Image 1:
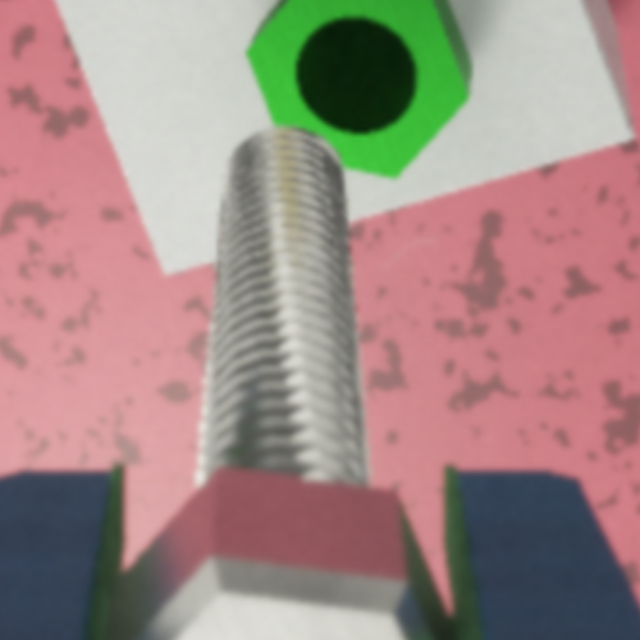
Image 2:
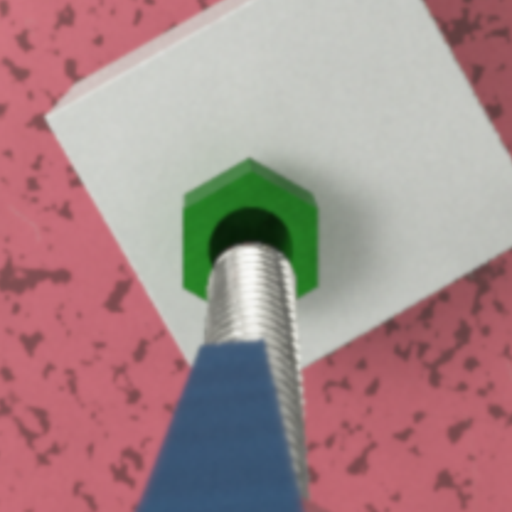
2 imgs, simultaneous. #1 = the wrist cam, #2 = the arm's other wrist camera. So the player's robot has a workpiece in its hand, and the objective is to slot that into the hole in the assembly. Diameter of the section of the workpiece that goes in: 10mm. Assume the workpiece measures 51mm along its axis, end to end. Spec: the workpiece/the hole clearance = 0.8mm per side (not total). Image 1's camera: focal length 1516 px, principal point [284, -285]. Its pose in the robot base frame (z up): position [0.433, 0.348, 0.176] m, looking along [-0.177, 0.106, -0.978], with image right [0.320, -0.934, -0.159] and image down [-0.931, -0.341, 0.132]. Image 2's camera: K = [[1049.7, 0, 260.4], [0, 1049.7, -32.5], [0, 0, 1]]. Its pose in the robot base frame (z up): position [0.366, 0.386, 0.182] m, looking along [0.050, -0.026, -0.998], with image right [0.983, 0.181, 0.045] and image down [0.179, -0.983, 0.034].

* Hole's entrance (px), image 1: [356, 75]
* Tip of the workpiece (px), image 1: [284, 180]
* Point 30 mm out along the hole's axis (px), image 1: [310, 223]
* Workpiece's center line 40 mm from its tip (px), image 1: [284, 558]
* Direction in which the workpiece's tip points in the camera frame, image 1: [0.00, -0.20, 0.98]
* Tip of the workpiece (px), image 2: [252, 282]
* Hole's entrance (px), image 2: [250, 248]
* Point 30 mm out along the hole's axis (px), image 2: [260, 333]
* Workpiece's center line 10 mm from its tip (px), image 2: [251, 330]
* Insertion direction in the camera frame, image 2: [-0.04, -0.03, 1.00]
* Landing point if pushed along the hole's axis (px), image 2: [246, 226]
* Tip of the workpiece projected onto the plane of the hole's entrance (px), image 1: [322, 75]

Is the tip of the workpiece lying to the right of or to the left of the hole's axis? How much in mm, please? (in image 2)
0 mm

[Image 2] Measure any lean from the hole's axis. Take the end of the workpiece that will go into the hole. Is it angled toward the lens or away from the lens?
Toward the lens

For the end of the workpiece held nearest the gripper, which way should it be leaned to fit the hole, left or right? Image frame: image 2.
right

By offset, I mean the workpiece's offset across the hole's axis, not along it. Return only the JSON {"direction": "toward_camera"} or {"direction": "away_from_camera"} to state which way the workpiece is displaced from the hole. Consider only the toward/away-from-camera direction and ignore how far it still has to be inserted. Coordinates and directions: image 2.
{"direction": "toward_camera"}

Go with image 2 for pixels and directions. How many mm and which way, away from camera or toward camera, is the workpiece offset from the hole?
3 mm toward the camera.
